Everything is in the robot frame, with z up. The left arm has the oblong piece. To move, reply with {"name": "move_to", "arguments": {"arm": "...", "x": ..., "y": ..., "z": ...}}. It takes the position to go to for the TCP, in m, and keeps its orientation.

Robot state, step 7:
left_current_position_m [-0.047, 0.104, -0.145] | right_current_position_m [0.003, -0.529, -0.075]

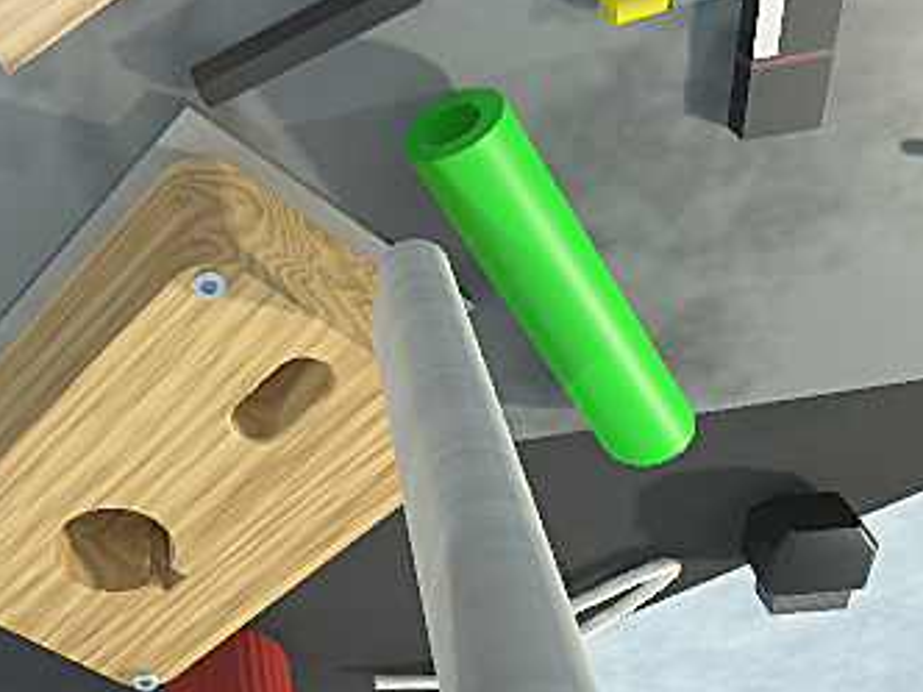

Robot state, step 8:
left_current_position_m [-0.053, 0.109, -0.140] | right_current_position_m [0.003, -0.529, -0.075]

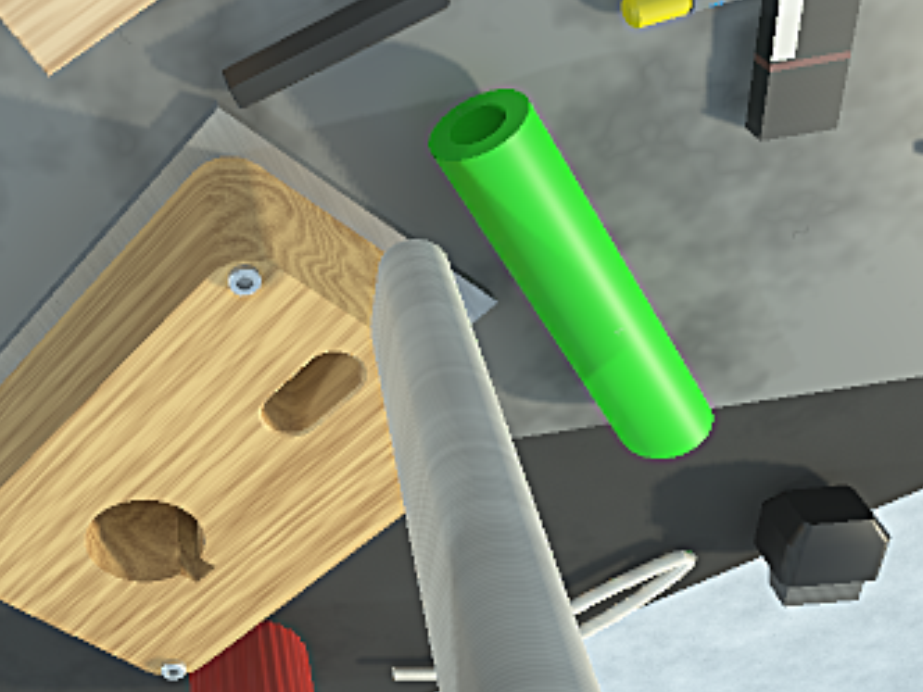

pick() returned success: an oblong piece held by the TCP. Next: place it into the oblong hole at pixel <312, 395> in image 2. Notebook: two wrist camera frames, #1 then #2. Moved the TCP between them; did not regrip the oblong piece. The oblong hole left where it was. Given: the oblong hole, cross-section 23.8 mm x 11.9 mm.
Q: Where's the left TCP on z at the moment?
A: -0.140
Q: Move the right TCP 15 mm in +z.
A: {"name": "move_to", "arguments": {"arm": "right", "x": 0.003, "y": -0.529, "z": -0.060}}
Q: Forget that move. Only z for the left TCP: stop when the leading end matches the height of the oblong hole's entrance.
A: {"name": "move_to", "arguments": {"arm": "left", "x": -0.053, "y": 0.109, "z": -0.150}}
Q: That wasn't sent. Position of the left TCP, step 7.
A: [-0.047, 0.104, -0.145]
